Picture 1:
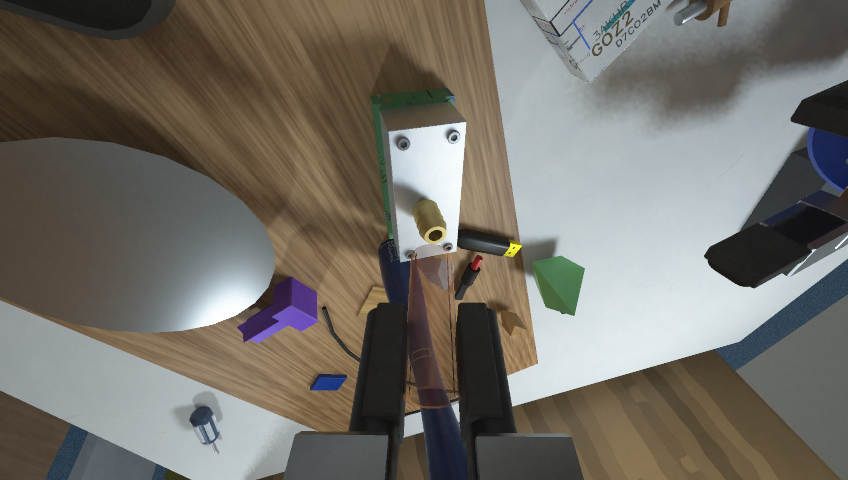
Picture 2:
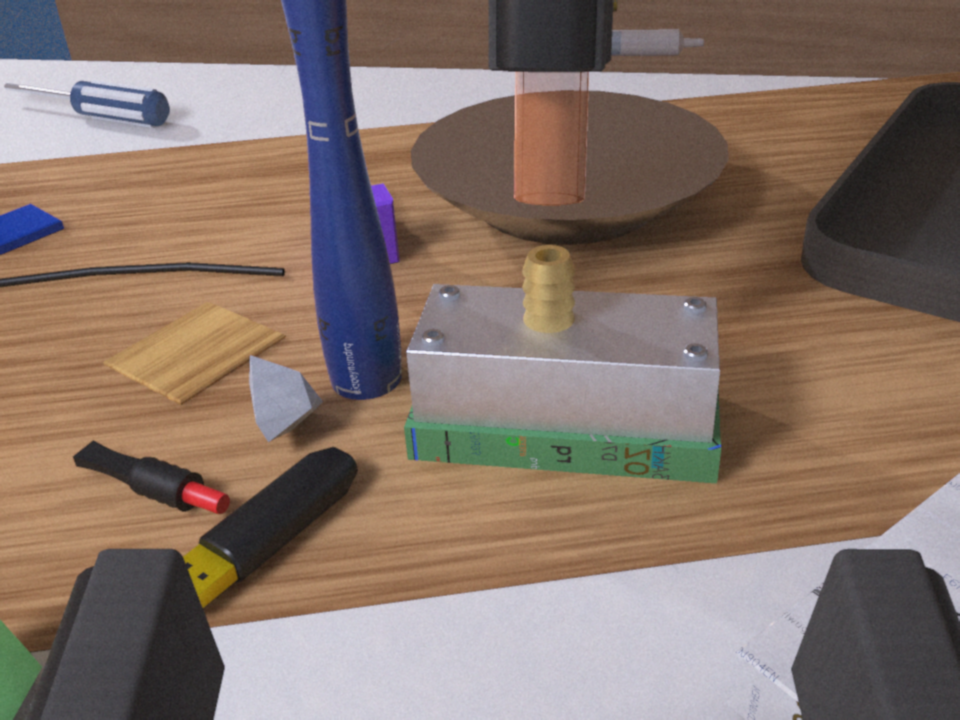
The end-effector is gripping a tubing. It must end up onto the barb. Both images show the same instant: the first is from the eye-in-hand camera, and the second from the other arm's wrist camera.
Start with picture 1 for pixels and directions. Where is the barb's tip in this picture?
(435, 235)
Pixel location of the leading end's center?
(431, 258)
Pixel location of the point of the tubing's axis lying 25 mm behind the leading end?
(431, 309)
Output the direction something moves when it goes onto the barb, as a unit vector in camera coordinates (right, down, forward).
[-0.25, -0.66, 0.70]
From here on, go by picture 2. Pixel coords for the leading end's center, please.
(549, 198)
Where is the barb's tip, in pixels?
(548, 255)
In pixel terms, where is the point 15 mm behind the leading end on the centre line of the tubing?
(550, 134)
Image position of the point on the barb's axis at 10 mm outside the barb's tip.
(548, 217)
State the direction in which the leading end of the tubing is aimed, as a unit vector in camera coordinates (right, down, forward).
[0.00, 0.94, 0.34]
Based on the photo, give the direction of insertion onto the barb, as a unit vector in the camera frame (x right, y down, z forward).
[0.04, 0.82, 0.57]
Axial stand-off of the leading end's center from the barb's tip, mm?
12 mm
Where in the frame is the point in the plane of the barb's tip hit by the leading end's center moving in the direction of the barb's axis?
(549, 244)
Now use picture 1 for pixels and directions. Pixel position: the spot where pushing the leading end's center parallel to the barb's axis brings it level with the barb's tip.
(423, 238)
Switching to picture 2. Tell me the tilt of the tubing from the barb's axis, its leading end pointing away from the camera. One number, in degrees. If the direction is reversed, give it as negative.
-15
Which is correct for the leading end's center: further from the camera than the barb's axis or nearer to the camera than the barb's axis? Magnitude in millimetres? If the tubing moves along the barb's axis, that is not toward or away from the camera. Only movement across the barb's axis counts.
5 mm further
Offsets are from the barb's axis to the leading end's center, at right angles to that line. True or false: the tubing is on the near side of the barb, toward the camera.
False
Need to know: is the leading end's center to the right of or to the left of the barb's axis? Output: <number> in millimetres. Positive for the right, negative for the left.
0
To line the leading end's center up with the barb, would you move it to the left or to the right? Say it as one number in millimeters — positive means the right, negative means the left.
0
